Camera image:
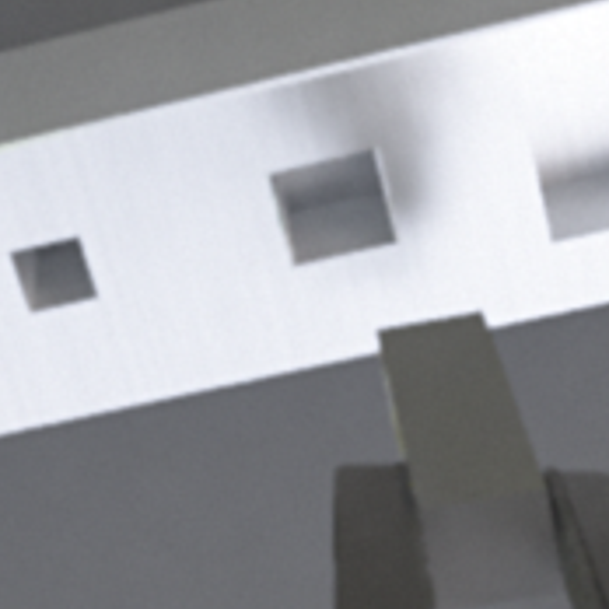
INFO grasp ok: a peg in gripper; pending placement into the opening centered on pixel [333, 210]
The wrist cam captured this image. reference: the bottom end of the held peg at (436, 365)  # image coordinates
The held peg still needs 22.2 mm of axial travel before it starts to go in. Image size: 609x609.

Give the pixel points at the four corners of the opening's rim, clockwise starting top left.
(268, 176), (374, 151), (398, 245), (294, 268)

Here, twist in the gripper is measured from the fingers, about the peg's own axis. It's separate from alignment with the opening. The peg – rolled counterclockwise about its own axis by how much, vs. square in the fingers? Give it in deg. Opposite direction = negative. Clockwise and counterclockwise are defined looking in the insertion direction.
+13

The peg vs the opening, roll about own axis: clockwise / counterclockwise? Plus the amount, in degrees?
clockwise, 3°

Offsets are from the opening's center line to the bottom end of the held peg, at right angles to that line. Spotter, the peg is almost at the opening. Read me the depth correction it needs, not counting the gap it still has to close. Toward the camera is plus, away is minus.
+9.8 mm

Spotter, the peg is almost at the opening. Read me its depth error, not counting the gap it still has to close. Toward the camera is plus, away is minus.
-9.8 mm

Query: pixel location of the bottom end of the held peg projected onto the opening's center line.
(350, 303)

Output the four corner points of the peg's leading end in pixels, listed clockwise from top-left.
(374, 328), (482, 309), (498, 401), (392, 419)

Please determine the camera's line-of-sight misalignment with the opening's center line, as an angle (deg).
27°

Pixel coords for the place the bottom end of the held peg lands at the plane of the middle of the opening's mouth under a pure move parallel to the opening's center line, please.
(412, 268)

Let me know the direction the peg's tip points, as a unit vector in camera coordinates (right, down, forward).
[0.03, -0.36, 0.93]

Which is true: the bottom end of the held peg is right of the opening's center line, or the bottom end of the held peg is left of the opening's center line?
right

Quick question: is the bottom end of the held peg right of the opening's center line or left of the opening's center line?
right

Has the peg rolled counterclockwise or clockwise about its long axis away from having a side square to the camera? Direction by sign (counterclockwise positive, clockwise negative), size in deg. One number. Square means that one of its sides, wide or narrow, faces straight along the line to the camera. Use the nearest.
-5
